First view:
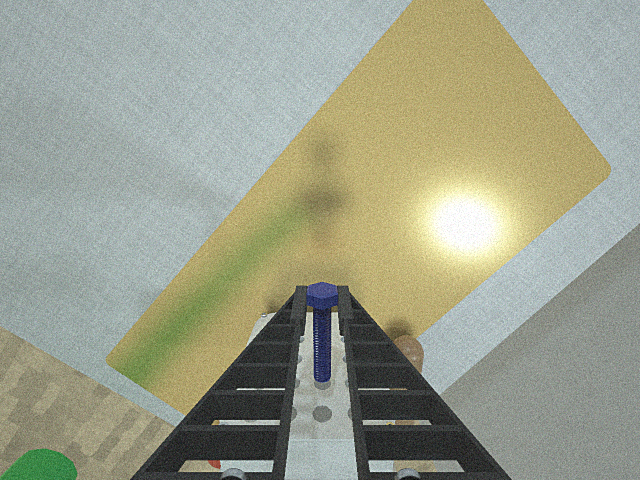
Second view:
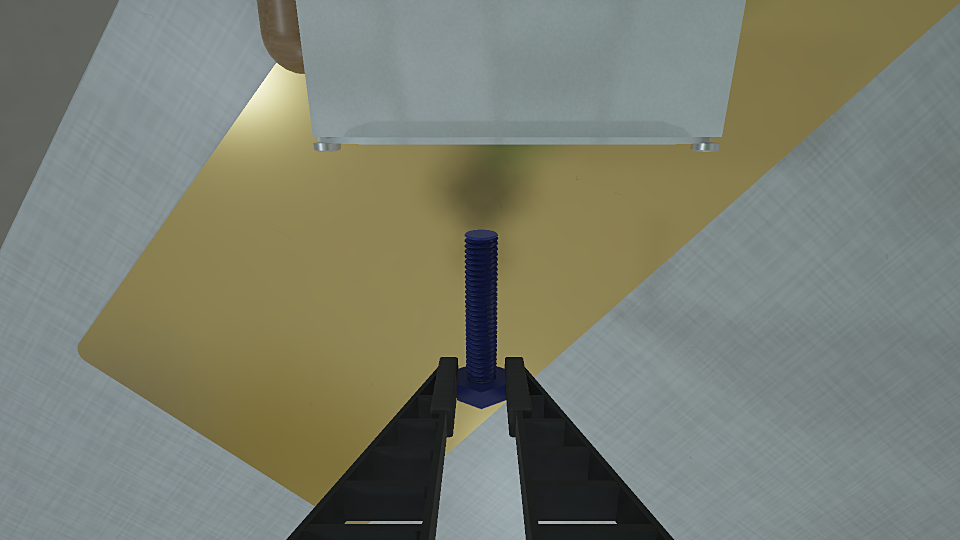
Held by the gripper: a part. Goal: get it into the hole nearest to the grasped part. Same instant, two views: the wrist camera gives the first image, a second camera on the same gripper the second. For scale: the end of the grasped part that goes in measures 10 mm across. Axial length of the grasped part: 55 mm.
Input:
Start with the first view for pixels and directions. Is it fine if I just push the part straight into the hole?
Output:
Yes. It's lined up and straight, so push it straight in.
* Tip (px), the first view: [322, 376]
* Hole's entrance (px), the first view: [322, 412]
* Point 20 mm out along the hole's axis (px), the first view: [322, 384]
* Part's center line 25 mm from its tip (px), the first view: [322, 338]
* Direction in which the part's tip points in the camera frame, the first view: [0.00, 0.96, 0.27]
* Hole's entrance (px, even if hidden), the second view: [481, 139]
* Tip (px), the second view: [481, 233]
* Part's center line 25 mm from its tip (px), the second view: [481, 312]
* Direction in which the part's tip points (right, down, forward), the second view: [0.00, -0.94, -0.35]
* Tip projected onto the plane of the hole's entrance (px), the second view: [481, 139]
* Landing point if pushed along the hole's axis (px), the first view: [322, 412]
